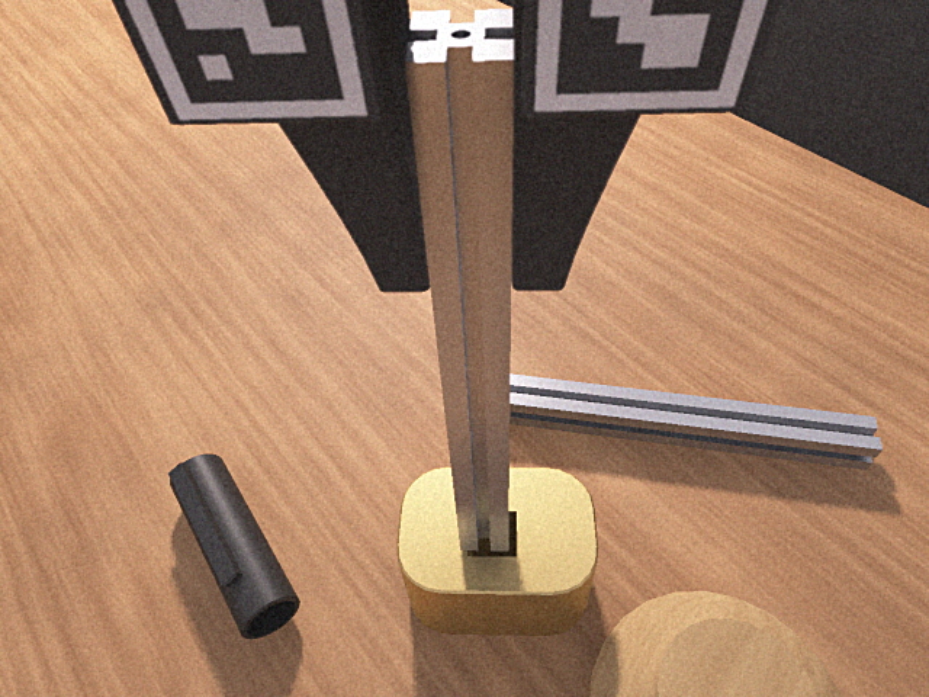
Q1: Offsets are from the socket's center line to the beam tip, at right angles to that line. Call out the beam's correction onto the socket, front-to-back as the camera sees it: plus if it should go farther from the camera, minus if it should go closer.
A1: -1 mm

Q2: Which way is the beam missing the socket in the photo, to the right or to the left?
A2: It's missing it to the left.
